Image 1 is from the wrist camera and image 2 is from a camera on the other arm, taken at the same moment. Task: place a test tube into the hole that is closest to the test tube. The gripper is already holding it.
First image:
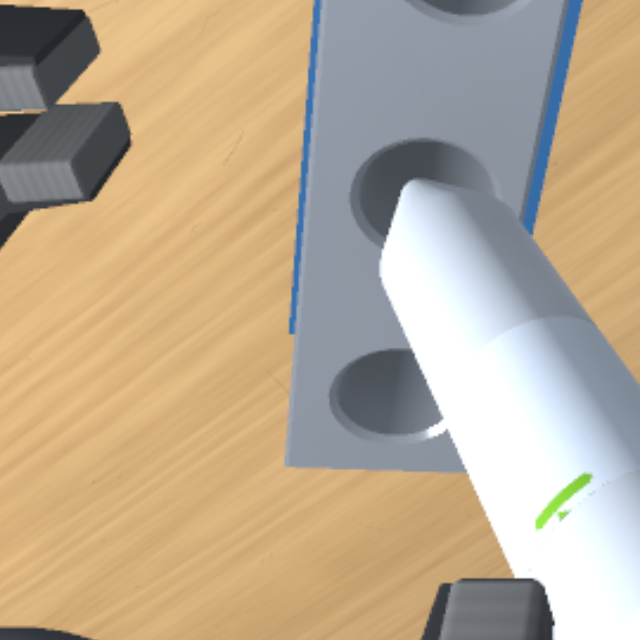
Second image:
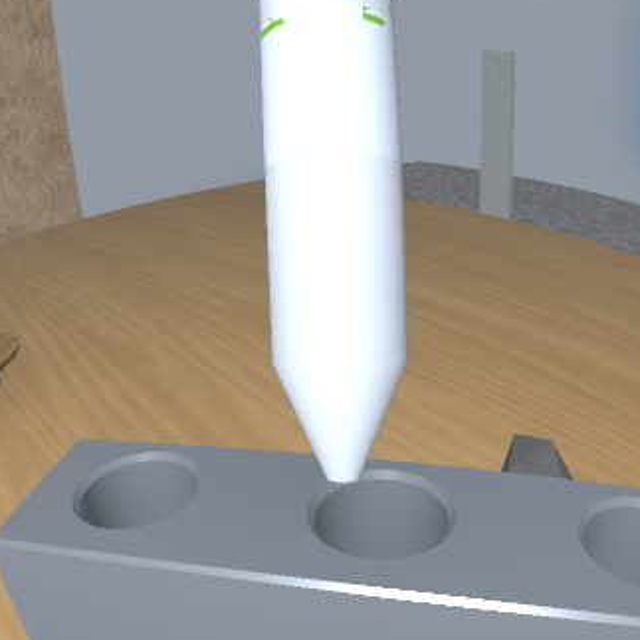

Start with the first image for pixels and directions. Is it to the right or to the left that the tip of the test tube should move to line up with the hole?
right

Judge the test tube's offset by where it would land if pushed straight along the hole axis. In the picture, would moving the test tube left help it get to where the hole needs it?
No

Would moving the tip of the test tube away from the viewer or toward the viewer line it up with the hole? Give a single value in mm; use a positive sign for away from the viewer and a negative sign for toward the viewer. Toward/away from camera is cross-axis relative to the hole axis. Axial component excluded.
7.2

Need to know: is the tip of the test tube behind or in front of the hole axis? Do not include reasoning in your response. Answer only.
in front

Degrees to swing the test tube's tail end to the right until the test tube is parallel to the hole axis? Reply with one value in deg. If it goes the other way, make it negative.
-20

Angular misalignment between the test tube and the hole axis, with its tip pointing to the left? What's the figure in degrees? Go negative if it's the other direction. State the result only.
20

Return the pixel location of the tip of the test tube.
(417, 192)

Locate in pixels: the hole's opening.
(427, 201)

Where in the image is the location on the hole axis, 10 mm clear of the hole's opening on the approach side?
(423, 228)

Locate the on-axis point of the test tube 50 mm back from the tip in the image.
(509, 348)

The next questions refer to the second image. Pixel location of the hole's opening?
(381, 510)

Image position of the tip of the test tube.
(343, 478)

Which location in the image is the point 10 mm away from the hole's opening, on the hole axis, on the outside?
(381, 469)

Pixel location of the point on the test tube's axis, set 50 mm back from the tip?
(335, 218)

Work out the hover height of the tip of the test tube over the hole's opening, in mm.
8.4 mm

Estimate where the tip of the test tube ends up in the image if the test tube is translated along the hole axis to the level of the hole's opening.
(344, 512)

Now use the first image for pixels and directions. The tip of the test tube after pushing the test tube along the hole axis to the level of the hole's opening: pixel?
(421, 170)

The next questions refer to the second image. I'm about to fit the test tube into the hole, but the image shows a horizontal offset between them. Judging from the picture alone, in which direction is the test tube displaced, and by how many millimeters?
Left, 7.5 mm.
